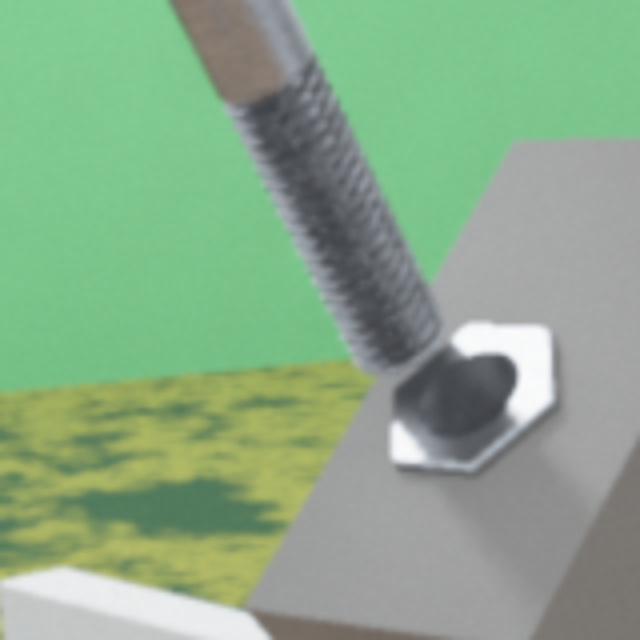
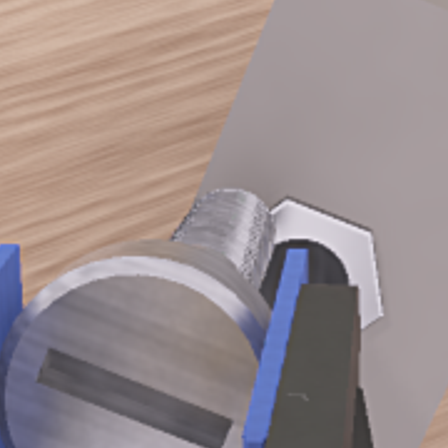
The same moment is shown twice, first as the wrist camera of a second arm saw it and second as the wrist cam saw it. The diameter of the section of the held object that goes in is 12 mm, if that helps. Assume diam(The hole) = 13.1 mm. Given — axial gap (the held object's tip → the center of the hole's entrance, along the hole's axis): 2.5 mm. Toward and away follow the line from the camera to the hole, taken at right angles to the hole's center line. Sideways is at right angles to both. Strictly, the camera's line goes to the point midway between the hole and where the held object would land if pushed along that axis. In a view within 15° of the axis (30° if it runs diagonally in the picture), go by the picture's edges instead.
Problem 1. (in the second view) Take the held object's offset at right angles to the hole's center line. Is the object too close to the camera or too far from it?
Too close

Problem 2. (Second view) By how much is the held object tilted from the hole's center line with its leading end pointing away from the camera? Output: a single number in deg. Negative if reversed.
+10

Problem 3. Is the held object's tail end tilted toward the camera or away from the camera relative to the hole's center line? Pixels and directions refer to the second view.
Toward
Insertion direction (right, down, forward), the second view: [0.00, -0.27, 0.96]
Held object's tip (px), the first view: x=402, y=346
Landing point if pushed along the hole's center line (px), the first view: x=412, y=360
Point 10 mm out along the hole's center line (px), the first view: x=430, y=335
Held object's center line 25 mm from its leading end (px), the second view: x=207, y=273
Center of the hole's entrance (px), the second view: x=299, y=285

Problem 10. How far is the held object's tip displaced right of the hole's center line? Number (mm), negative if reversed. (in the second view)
-11

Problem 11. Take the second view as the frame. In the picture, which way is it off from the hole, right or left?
left
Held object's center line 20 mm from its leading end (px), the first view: x=332, y=205
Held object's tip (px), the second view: x=230, y=232
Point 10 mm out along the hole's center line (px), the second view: x=292, y=315
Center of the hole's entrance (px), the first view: x=469, y=393
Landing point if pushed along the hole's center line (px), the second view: x=233, y=225
